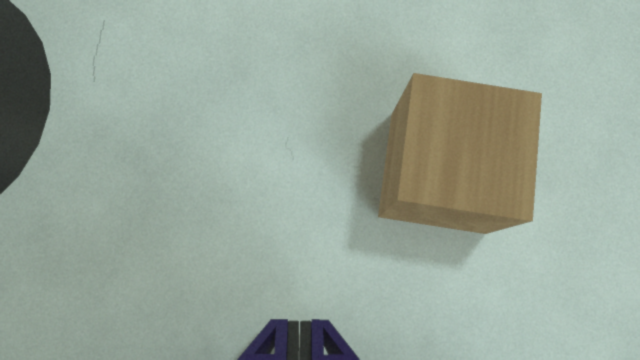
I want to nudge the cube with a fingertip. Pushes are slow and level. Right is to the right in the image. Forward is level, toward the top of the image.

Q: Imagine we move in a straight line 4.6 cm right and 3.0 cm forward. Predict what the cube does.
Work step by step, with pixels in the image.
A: The push goes from [299, 326] to [499, 189].
In the image, it goes mostly right.
The center of mass is at [452, 160]. Projected to the push's height, it's at [447, 164].
The push's line passes below the center of mass.
Pushing right, below the center of mass, turns it counterclockwise.
Answer: It slides, and turns counterclockwise by about 25° (seen from above).
